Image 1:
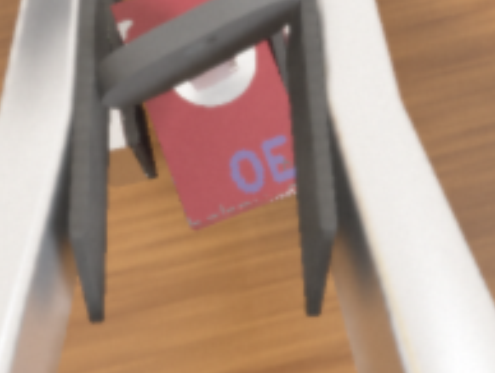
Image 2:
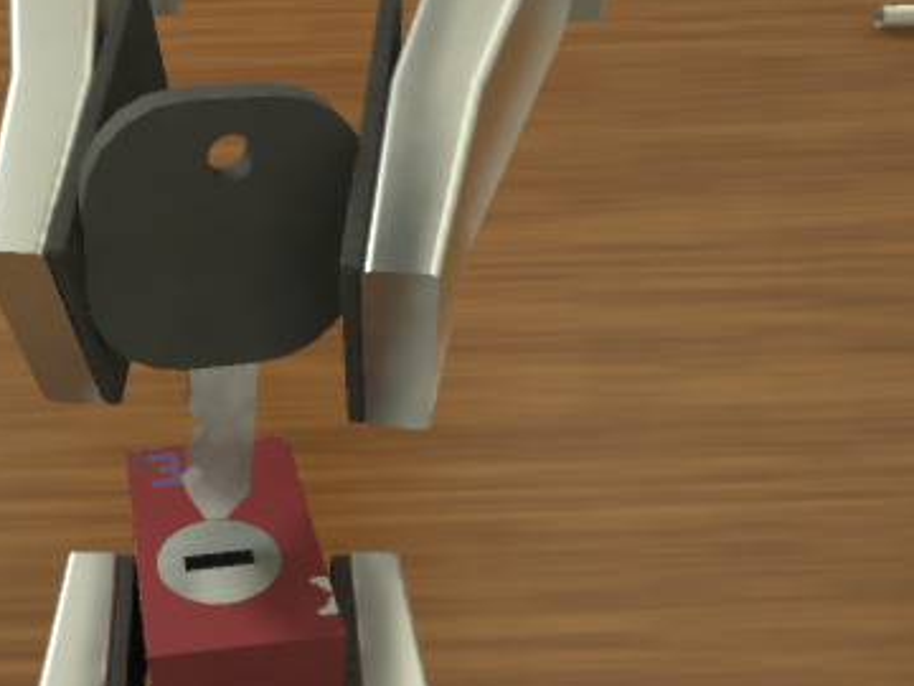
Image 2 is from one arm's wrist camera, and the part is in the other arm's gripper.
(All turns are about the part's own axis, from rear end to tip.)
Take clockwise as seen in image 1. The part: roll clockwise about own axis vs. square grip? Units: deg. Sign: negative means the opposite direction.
-26
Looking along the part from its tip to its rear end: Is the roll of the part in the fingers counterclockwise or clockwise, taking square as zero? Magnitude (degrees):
clockwise, 26°
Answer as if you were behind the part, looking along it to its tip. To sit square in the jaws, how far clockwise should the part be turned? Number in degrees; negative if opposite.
26
